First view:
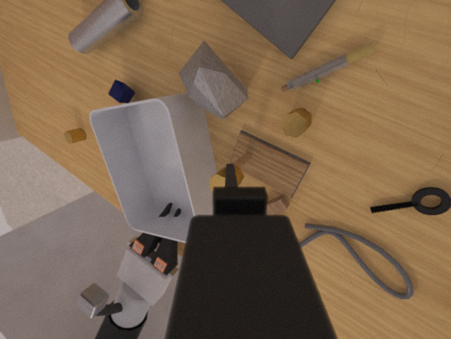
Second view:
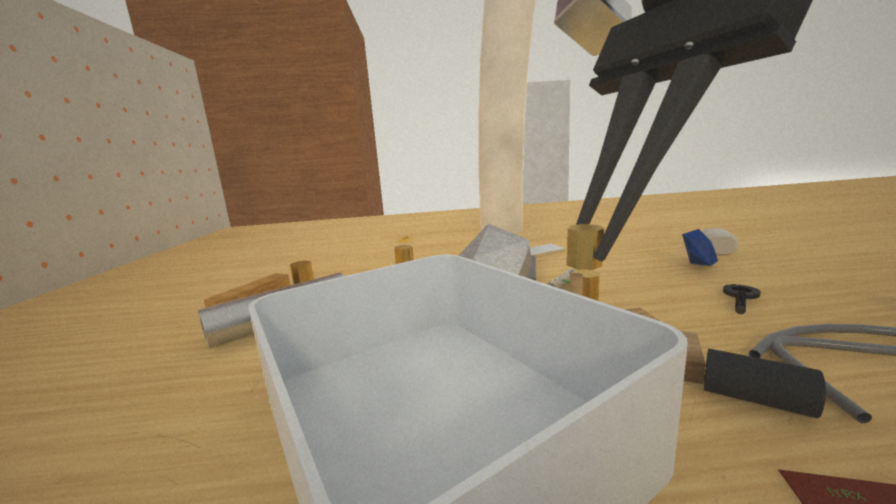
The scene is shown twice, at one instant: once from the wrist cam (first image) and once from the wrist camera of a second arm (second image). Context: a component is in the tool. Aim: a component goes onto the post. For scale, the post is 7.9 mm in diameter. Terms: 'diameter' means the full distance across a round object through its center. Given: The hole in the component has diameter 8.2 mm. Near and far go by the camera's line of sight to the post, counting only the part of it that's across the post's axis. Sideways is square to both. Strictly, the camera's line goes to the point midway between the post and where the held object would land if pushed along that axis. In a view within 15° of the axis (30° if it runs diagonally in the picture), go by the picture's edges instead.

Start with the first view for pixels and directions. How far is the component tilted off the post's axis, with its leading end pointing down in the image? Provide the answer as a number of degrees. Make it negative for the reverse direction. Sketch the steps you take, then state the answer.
Leading end at (233, 174)
20 mm back along its center line: (221, 184)
If it were straight, that would be at (221, 184)
The difference has a component of 0.3 px down in the image
At about 1.27 px/mm, that's 0.3 / 1.27 = 0.2 mm
Its back end leans asin(0.2 / 20) = 1° that way, so its leading end points up in the image
So: -1
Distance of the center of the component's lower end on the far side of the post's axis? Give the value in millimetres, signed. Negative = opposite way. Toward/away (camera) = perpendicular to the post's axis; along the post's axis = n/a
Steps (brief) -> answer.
The first view: leading end at (233, 174), post at (231, 169)
The second view: leading end at (584, 264), post at (576, 274)
Let g be the gap along the axis, d the offset away from the first view's camera, and s the offset downward in the first view
s ≈ 4.2 mm
In the first view it looks 1.6 mm out along the axis: 0.6 g + 0.8 d - 0.01 s = 1.6
In the second view it looks 6.3 mm out along the axis: 0.95 g - 0.32 d - 0.01 s = 6.3
Solving: g = 5.9 mm, d = -2.4 mm
So: -2.4
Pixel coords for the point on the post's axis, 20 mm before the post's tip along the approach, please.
(220, 178)
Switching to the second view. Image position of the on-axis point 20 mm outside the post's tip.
(577, 242)
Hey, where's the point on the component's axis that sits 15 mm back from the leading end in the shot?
(585, 240)
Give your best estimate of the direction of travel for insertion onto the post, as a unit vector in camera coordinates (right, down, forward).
[0.07, 0.96, 0.25]
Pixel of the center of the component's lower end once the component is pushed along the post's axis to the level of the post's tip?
(583, 274)
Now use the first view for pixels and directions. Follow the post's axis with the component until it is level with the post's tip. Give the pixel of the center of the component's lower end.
(236, 171)
